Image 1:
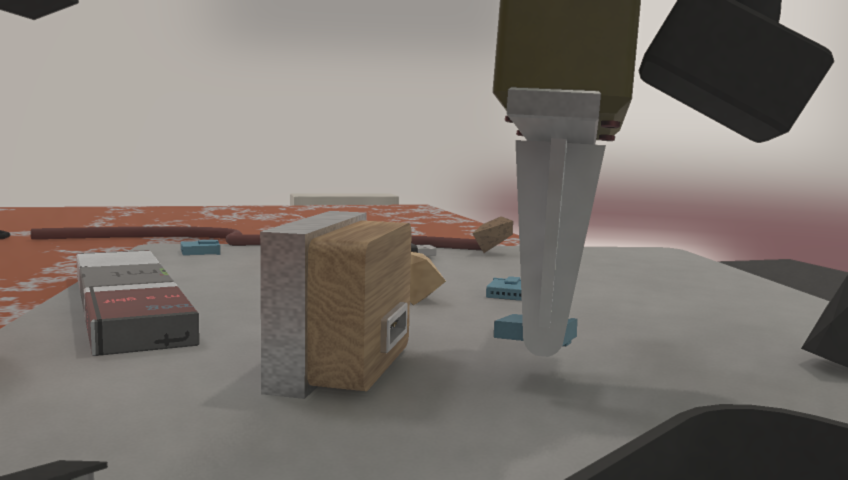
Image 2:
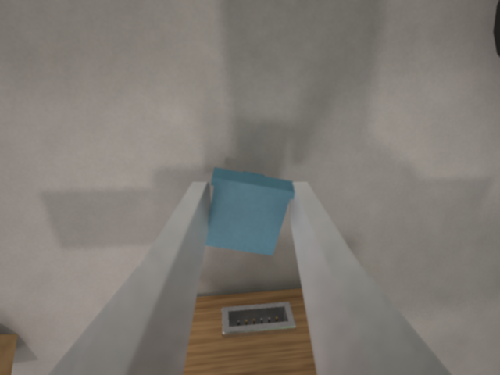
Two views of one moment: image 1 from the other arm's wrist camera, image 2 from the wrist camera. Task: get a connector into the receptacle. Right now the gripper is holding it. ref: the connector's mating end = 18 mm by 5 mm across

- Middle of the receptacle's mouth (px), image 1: (398, 326)
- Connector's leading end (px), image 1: (502, 325)
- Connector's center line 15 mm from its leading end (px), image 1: (552, 330)
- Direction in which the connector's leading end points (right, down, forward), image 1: [-0.92, -0.05, 0.40]
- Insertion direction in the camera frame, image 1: [-0.98, -0.06, 0.21]
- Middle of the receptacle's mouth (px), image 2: (257, 316)
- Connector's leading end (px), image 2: (239, 245)
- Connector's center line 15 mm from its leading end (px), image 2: (249, 197)
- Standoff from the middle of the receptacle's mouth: 31 mm
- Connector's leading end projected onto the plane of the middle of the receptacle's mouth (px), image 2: (240, 322)
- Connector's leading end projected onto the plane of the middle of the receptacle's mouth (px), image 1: (403, 317)
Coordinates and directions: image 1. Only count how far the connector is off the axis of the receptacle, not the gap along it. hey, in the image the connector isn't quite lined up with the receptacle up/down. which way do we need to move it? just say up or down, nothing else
down
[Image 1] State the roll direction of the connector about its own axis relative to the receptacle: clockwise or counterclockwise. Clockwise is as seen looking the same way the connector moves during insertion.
Clockwise
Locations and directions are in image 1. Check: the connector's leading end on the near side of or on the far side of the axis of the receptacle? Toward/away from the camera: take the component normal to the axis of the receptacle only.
Far side
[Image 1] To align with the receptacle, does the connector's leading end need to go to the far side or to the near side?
Near side
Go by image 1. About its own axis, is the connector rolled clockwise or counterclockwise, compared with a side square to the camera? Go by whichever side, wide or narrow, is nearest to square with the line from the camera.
Counterclockwise
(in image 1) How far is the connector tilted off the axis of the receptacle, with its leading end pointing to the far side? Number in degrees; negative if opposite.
11.0
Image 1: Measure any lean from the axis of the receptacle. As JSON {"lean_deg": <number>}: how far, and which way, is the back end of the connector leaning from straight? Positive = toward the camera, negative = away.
{"lean_deg": 11.0}
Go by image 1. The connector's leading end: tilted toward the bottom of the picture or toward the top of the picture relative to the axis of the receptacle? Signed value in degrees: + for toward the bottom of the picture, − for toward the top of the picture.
-0.9
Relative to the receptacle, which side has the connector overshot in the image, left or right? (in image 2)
Left
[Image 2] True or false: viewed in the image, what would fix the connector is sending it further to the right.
True
